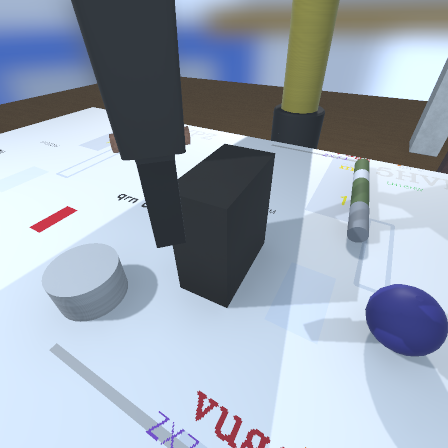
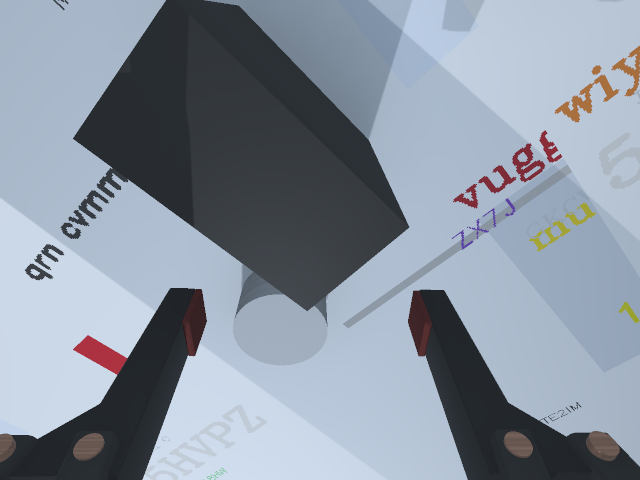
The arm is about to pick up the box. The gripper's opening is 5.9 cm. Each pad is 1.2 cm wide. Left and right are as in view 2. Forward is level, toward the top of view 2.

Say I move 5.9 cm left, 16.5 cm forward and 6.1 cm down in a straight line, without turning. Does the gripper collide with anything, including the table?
Yes.
